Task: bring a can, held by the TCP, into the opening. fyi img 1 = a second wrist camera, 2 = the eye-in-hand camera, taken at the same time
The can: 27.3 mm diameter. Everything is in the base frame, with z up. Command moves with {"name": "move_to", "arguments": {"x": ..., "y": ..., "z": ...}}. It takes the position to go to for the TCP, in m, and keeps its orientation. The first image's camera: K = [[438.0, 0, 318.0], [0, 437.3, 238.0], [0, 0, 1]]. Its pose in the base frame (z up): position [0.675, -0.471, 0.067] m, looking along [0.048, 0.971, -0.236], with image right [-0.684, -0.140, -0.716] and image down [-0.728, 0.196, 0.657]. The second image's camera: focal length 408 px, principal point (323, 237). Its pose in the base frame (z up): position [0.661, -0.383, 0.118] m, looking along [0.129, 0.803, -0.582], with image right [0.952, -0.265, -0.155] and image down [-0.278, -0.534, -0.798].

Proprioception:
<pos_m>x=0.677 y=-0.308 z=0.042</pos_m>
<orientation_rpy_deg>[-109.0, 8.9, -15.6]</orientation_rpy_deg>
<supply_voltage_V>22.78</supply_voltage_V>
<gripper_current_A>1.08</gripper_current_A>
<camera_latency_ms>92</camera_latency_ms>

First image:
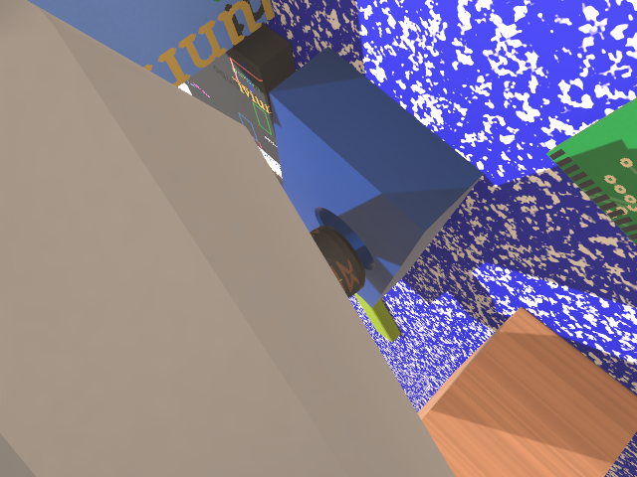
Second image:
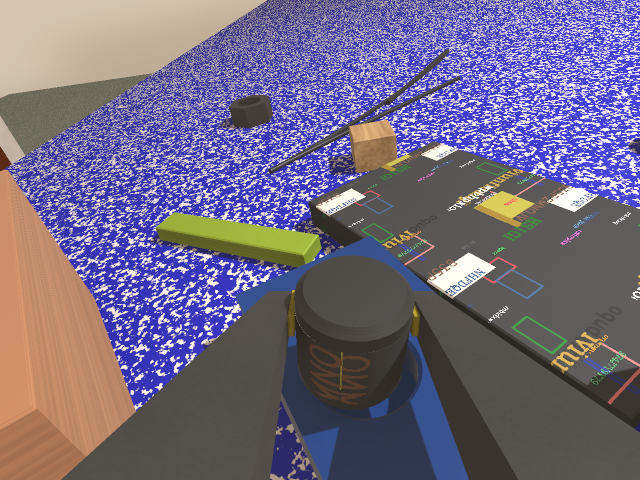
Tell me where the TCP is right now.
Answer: x=0.677 y=-0.308 z=0.042
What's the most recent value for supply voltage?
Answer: 22.78 V
